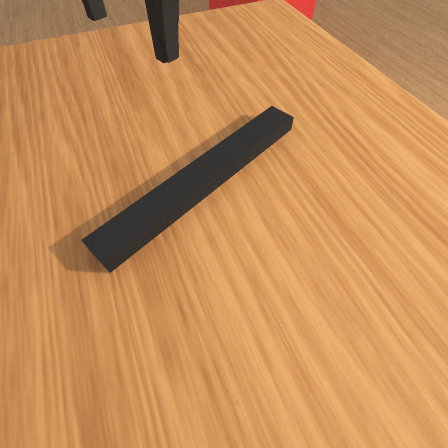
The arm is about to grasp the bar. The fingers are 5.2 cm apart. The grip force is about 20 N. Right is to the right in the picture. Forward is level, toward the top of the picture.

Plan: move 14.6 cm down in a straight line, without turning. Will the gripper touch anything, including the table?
No.
